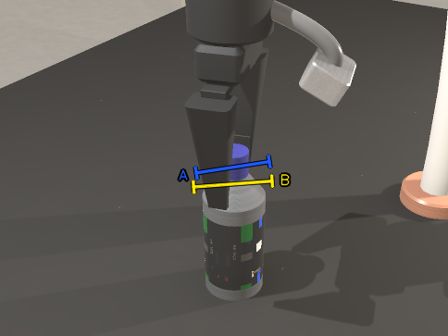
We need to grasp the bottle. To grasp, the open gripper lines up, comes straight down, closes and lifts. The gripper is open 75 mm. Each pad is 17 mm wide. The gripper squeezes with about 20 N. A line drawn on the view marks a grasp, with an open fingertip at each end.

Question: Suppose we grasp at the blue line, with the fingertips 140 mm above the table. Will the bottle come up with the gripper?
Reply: Yes.
